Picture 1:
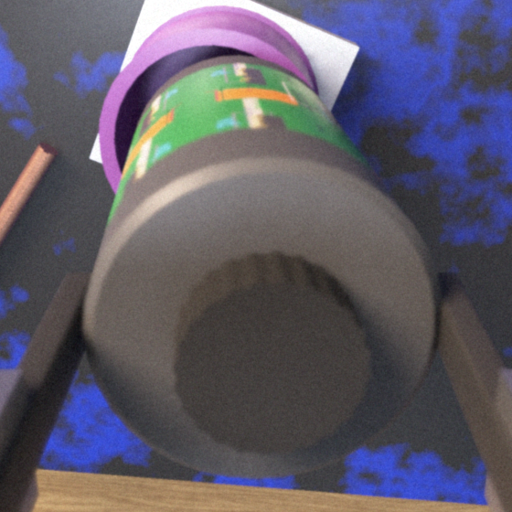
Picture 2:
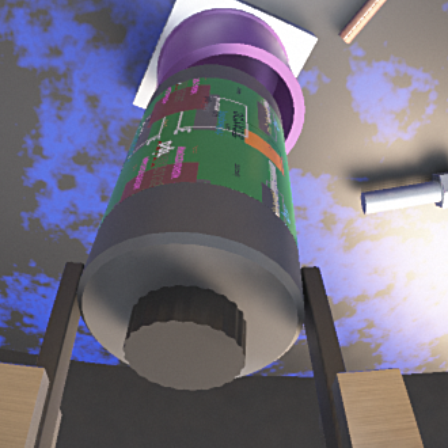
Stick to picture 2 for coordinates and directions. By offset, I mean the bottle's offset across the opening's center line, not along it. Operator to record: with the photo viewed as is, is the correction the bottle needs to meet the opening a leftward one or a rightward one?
Rightward

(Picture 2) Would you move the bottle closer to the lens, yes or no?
No

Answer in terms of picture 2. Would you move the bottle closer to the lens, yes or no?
No

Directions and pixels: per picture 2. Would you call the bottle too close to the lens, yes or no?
Yes

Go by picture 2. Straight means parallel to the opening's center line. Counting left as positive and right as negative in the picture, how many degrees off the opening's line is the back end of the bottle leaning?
5°

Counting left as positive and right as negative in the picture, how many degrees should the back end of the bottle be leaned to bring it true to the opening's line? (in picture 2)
-5°
